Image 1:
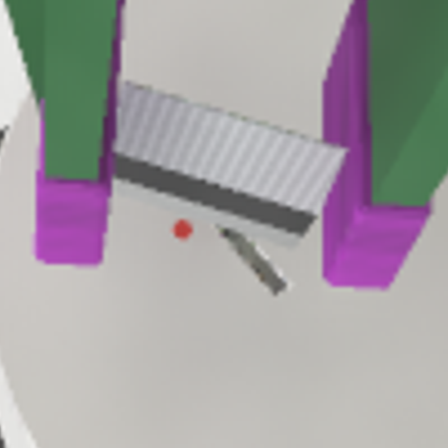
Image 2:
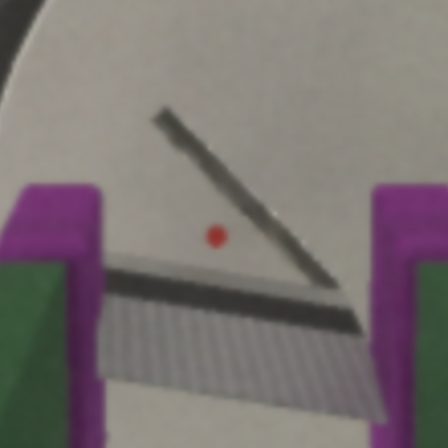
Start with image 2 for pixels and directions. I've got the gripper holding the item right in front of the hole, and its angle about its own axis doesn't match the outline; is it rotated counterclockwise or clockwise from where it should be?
It's rotated 35° counterclockwise from where it should be.
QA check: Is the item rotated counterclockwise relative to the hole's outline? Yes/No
Yes
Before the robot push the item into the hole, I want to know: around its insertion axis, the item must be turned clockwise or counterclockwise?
Clockwise
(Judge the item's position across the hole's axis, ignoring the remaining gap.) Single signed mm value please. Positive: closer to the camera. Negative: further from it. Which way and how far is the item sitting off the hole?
-3.5
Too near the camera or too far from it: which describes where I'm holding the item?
Too far from it.
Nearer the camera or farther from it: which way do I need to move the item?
Nearer the camera.
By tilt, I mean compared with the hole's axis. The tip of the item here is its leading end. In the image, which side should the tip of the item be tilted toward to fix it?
Right
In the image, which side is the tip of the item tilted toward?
Left
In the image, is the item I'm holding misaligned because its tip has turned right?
No
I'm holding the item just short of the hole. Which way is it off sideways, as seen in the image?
Left.
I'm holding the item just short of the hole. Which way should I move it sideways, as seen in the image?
Right.
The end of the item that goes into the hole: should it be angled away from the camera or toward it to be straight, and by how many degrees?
Away from the camera, 2°
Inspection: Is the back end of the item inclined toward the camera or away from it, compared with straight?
The back end is inclined 2° away from the camera.
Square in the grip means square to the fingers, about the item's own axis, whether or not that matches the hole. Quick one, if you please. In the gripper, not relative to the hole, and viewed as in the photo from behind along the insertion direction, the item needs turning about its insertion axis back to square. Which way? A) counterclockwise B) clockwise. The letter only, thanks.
A
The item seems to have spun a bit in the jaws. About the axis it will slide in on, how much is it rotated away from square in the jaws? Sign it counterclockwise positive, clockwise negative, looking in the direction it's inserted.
-12°
